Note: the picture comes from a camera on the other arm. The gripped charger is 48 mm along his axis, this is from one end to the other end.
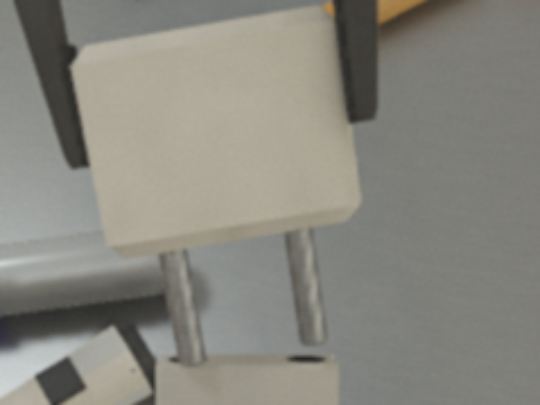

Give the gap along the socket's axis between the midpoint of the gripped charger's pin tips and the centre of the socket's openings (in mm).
2 mm
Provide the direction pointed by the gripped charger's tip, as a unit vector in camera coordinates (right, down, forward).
[0.17, 0.96, 0.24]
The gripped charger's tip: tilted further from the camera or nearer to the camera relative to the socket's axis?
Further
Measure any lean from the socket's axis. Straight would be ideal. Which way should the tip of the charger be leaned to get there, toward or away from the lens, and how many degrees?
Toward the lens, 4.0°
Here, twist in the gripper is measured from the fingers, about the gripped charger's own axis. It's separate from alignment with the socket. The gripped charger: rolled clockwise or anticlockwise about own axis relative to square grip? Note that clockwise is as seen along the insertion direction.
Anticlockwise
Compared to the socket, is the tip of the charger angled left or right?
Right.
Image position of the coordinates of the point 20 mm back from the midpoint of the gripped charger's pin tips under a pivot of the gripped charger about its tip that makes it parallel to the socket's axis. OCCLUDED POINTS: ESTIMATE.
(254,222)
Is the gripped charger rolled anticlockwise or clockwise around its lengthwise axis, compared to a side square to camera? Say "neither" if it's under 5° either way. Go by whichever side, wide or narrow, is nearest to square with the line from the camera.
neither
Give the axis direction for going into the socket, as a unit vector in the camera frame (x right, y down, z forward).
[0.00, 0.98, 0.18]
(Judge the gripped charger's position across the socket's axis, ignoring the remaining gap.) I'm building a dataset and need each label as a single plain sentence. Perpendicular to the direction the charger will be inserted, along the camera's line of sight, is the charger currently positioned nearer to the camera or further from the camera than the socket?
It is positioned nearer to the camera.
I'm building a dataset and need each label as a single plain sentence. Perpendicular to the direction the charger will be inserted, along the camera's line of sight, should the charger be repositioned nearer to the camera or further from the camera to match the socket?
It should be repositioned further from the camera.
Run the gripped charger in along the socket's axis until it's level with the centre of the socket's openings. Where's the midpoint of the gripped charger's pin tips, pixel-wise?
(253,366)
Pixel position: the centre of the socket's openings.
(246,359)
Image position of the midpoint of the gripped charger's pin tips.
(253,353)
